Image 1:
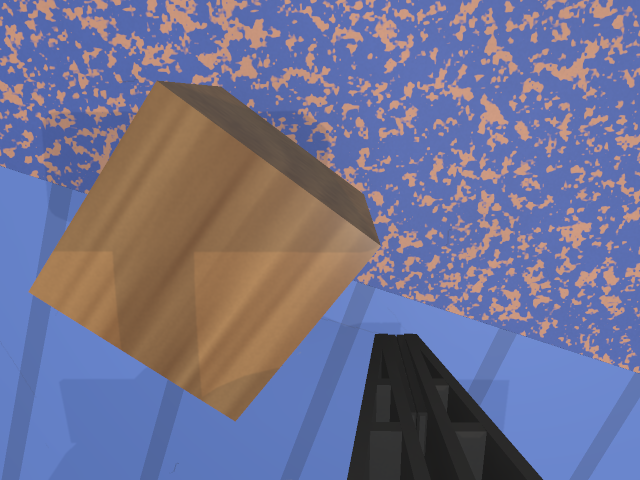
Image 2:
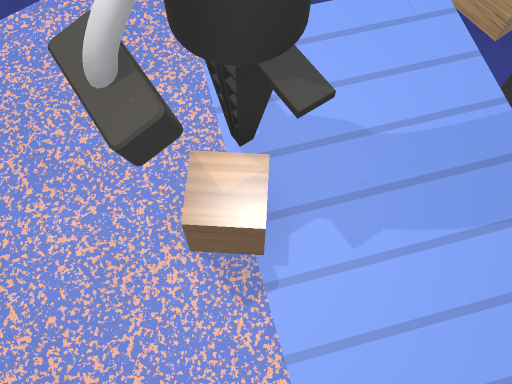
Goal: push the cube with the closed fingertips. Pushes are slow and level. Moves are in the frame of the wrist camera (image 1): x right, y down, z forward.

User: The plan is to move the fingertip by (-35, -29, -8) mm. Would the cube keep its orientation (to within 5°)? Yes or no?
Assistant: Yes
